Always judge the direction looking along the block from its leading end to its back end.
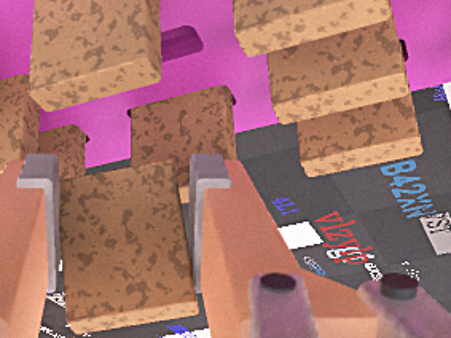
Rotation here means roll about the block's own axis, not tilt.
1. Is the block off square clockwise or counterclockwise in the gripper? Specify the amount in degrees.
clockwise, 10°
